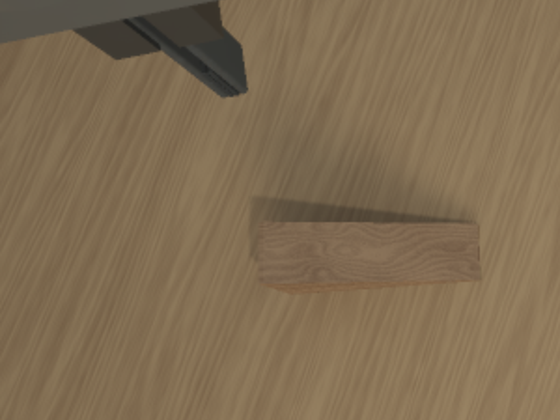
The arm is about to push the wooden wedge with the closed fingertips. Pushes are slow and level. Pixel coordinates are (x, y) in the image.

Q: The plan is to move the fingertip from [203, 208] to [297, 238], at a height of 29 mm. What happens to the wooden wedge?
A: It slides along with almost no turn.
